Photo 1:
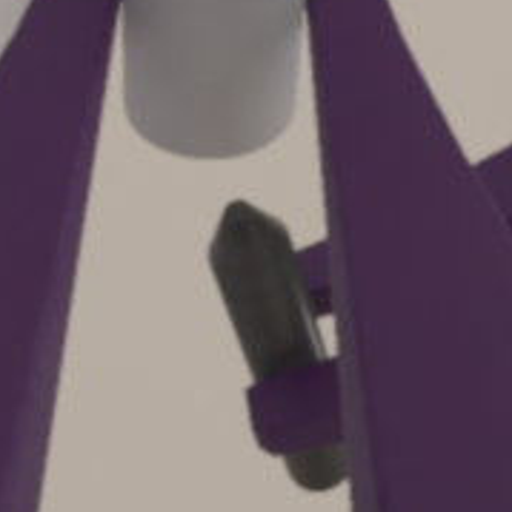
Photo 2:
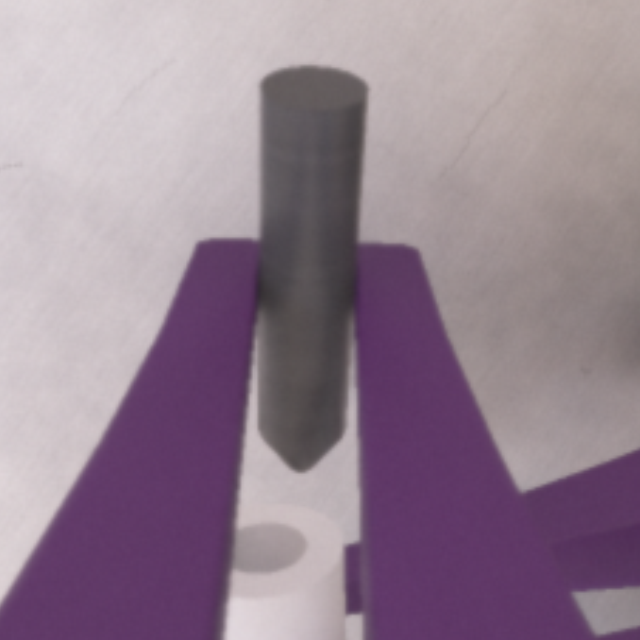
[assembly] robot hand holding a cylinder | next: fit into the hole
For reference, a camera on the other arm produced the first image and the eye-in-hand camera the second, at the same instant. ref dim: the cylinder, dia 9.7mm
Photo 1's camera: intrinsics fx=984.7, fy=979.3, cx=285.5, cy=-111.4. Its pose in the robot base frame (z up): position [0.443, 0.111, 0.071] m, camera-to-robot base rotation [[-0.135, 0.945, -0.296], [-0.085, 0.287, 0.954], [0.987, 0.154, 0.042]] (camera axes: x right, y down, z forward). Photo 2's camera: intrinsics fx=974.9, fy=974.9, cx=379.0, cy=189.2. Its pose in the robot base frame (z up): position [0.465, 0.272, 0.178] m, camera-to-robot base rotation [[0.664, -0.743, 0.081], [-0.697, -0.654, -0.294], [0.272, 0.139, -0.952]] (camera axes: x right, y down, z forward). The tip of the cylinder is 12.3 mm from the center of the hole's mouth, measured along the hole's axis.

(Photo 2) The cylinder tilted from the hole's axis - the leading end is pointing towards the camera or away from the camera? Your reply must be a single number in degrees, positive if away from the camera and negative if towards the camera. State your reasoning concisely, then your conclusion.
If it were straight, the cylinder would be seen about 60° from end-on
It's seen about 45° from end-on
Its tail end leans 60 - 45 = 15° towards the camera, so its leading end points away from the camera
Answer: +15

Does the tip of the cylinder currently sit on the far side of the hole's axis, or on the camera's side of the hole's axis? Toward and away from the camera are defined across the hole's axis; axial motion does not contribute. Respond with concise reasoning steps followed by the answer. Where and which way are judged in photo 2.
Photo 2: leading end at [300, 462], hole at [264, 547]
Photo 1: leading end at [236, 209], hole at [210, 97]
Let g be the gap along the axis, d the offset away from photo 2's camera, and s the offset to the right in photo 2
s ≈ 4.7 mm
In photo 2 it looks 8.5 mm out along the axis: 0.83 g + 0.56 d - 0.01 s = 8.5
In photo 1 it looks 3.3 mm across the axis (right is positive): -1.0 d + 0.07 s = 3.3
Solving: g = 12.3 mm, d = -3.0 mm
Answer: Camera's side

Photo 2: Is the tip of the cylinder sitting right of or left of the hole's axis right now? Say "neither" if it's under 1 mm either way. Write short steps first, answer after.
Leading end at [300, 462], hole at [264, 547]
Gap along the axis ≈ 12.3 mm
Pushed straight in, it lands at [304, 558]
Its miss has a component of 40.2 px right
Scale that way ≈ 8.63 px/mm
Offset = 40.2 / 8.63 = 4.7 mm
Answer: Right

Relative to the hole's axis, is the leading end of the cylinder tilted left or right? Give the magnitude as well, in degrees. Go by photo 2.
Left, 3 degrees
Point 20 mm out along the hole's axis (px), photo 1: [206, 226]
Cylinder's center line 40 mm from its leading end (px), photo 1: [311, 427]
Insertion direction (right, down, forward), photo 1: [0.06, -0.87, -0.49]
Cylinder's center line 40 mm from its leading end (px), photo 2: [312, 146]
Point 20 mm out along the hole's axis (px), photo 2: [255, 391]
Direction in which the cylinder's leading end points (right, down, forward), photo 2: [-0.07, 0.87, 0.49]
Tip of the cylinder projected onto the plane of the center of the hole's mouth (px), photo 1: [240, 126]

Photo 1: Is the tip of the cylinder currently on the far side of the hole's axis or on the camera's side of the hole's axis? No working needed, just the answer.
Camera's side

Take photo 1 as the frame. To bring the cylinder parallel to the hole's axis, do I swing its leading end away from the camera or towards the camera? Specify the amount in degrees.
Towards, 1 degree

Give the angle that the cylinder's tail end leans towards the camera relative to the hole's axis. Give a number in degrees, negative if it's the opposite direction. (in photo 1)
+1
